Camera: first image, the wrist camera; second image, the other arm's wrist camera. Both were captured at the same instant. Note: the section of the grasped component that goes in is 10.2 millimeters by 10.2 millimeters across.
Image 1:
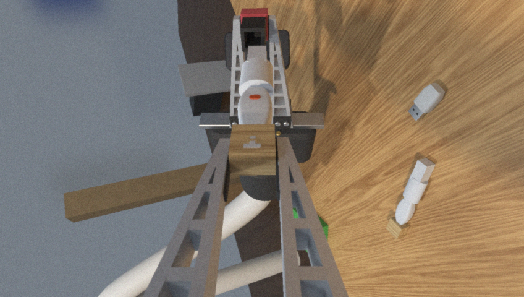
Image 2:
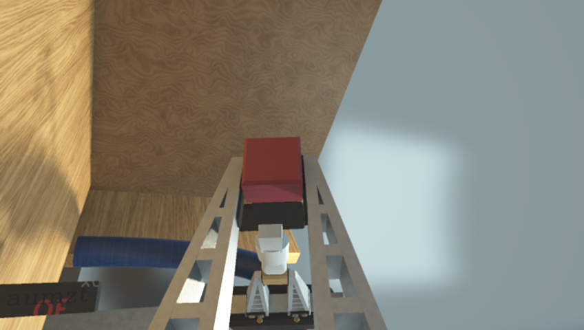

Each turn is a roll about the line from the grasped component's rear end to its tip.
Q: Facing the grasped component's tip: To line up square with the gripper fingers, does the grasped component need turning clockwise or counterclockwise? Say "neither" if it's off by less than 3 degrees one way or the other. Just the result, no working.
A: neither
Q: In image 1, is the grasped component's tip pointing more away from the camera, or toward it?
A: Away
